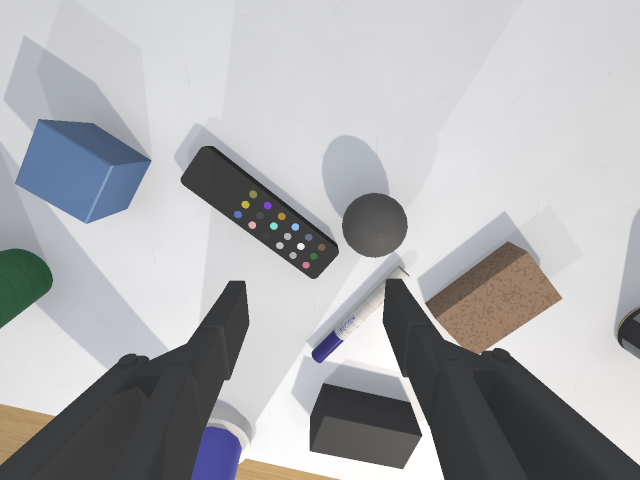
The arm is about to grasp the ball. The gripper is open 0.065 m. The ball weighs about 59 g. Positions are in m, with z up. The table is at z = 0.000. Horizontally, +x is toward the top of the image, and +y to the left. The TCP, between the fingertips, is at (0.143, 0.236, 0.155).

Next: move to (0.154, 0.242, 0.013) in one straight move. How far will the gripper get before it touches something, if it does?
About 0.103 m

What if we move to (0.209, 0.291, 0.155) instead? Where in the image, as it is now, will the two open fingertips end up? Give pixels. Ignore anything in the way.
(93, 159) and (257, 158)

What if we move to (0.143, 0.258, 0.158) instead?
(198, 307) and (338, 305)

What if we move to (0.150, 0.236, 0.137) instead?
(253, 273) and (377, 272)
